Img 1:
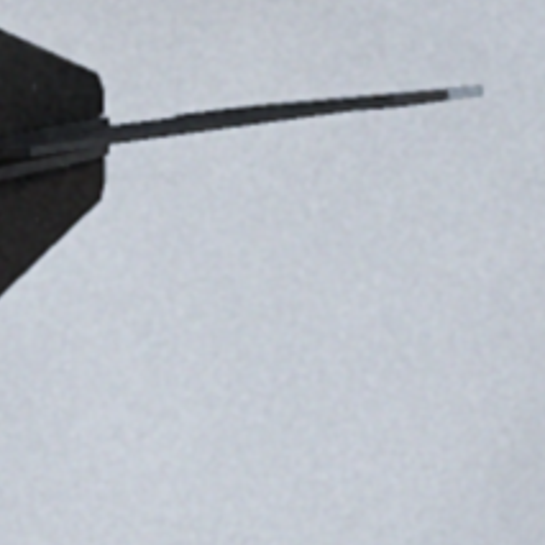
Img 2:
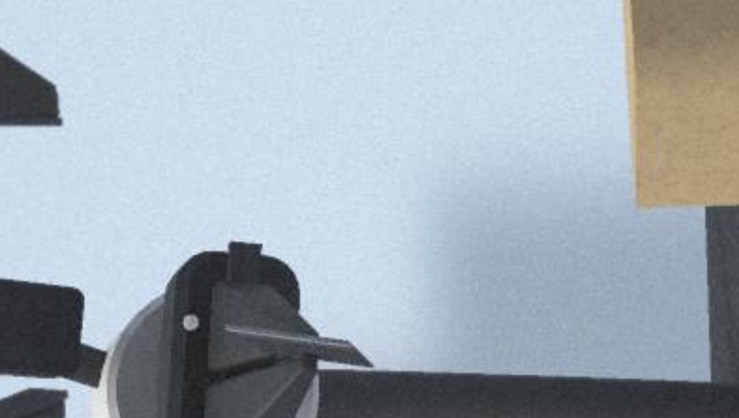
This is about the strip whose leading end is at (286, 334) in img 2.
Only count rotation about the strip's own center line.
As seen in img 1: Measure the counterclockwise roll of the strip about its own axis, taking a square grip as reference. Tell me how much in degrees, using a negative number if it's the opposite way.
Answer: 6
